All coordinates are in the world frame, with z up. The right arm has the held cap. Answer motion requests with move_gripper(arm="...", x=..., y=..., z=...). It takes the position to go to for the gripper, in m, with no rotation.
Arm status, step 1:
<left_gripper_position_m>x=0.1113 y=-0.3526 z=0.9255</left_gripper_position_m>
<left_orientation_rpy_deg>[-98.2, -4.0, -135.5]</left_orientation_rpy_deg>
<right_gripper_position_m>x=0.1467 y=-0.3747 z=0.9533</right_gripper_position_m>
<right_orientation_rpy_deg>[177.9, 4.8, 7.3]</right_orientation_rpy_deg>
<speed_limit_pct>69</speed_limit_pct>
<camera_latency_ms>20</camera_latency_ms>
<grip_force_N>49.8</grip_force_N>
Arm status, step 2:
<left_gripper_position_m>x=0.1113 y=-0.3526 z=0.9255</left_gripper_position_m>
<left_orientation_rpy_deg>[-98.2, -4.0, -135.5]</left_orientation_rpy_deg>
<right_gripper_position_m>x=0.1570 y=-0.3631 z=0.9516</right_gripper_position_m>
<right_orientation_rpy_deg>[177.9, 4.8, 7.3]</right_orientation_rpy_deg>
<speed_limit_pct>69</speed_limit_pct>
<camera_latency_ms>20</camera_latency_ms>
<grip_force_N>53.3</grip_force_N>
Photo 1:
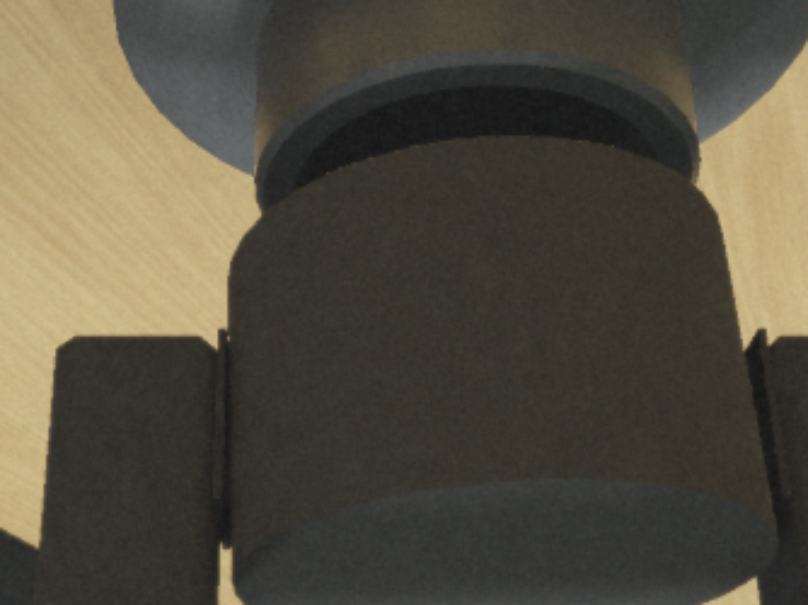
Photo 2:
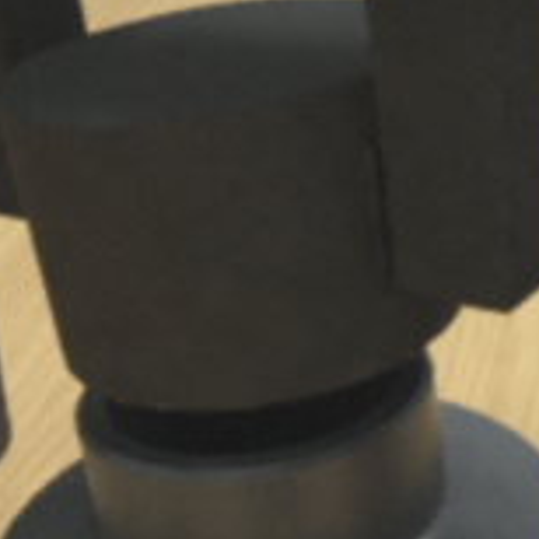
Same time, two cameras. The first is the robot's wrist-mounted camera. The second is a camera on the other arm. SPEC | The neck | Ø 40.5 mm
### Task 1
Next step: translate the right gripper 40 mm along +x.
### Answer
move_gripper(arm="right", x=0.1970, y=-0.3631, z=0.9516)
